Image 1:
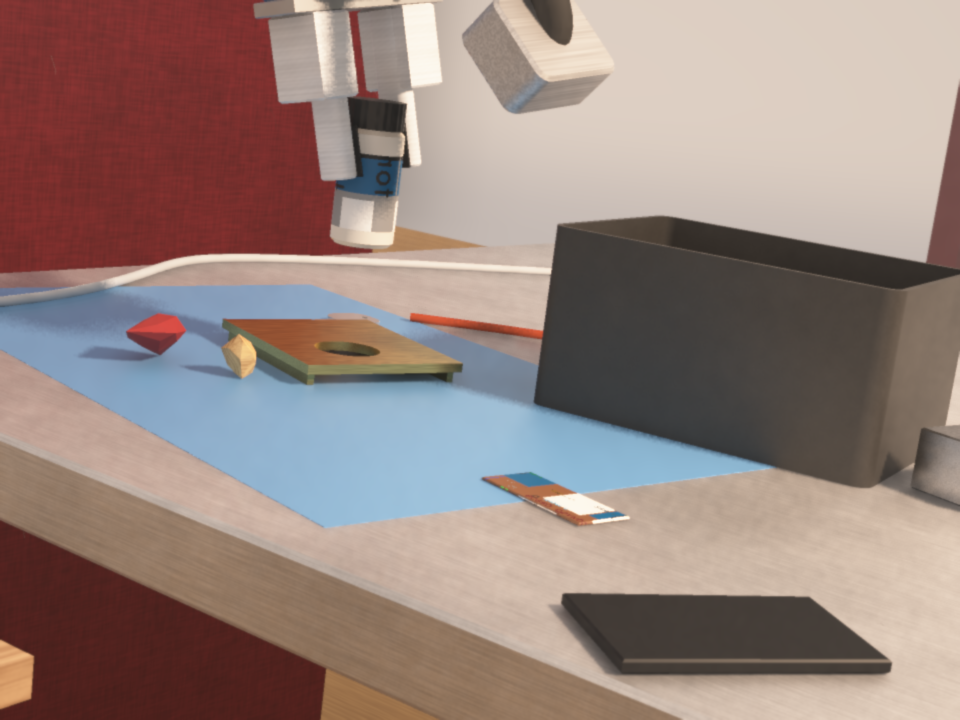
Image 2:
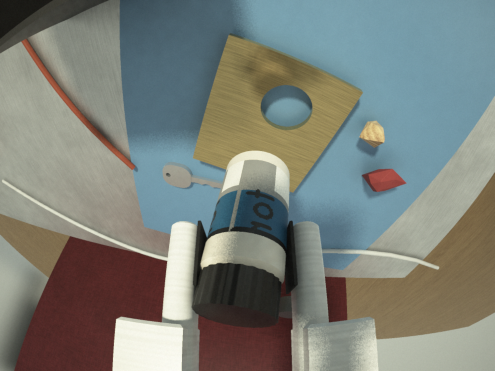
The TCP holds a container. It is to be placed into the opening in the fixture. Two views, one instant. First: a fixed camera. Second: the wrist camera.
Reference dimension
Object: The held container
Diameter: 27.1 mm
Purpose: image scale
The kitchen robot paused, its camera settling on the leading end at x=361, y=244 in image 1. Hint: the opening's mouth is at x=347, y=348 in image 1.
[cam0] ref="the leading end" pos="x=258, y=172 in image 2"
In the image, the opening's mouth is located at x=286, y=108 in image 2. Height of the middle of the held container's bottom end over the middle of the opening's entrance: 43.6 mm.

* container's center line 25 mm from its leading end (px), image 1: x=367, y=186
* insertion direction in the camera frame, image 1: [-0.12, 0.97, 0.20]
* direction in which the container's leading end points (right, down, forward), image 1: [-0.12, 0.97, 0.20]
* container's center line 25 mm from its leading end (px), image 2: x=250, y=219
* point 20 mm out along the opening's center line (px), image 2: x=285, y=128
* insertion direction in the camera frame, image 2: [0.13, -0.72, 0.68]
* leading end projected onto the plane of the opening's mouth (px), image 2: x=266, y=119
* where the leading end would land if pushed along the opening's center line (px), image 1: x=350, y=342
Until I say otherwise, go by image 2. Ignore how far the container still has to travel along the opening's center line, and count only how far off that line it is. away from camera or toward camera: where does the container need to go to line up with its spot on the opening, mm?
toward camera, 8.3 mm
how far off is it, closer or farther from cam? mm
farther, 8.3 mm
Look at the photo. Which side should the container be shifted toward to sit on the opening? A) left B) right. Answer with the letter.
B
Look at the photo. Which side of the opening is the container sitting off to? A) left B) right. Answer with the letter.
A
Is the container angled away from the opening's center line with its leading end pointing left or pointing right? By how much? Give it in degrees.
0°
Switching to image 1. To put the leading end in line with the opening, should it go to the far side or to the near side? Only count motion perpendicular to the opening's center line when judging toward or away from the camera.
near side
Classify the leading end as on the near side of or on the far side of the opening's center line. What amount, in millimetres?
13.4 mm to the far side
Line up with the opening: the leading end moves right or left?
left
